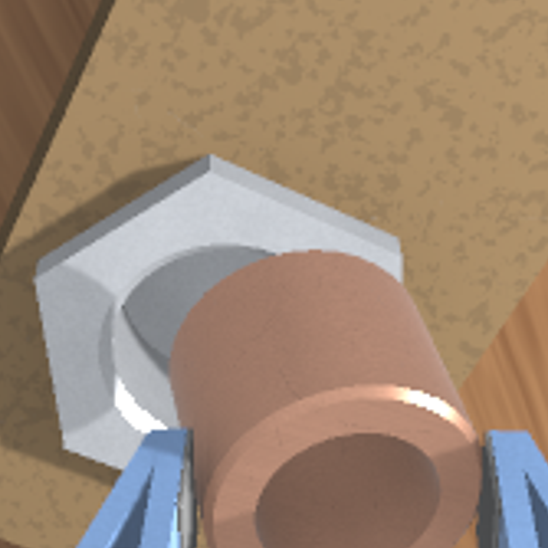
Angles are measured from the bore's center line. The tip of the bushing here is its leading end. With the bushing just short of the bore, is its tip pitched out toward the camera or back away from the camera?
Out toward the camera

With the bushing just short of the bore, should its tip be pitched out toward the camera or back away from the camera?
Back away from the camera

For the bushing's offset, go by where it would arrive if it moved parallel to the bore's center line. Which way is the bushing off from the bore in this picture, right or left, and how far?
Right, 10.5 mm

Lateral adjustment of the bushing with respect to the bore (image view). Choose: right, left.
Left

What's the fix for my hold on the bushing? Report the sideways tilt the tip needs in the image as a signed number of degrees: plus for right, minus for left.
10°

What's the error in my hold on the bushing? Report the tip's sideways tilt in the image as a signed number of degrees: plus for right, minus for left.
-10°

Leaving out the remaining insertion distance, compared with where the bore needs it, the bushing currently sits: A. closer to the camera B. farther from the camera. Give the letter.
A

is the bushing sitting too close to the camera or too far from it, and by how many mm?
too close to the camera, 14.8 mm

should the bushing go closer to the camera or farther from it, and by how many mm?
farther from the camera, 14.8 mm
